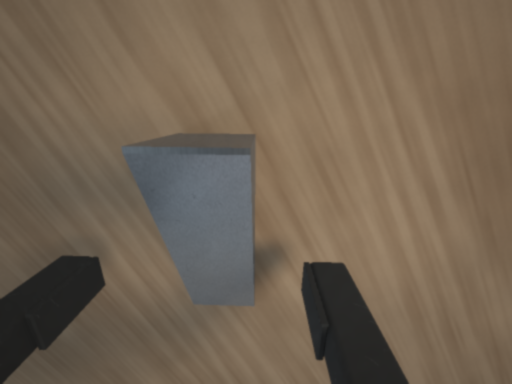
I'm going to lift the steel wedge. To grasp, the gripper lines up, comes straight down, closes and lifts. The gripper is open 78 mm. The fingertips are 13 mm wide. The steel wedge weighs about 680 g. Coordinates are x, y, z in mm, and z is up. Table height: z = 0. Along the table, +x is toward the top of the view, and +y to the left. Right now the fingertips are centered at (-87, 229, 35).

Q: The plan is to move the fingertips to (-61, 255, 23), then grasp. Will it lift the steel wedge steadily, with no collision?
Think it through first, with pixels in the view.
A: Open fingertips: (46, 196) and (235, 199)
Their height above the table: 23 mm
Way in: a finger hits the steel wedge at (251, 197).
Answer: No.

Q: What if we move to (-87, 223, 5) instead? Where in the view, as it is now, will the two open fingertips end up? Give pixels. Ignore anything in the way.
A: (153, 232) and (304, 235)

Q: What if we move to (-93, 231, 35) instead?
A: (101, 282) and (296, 287)
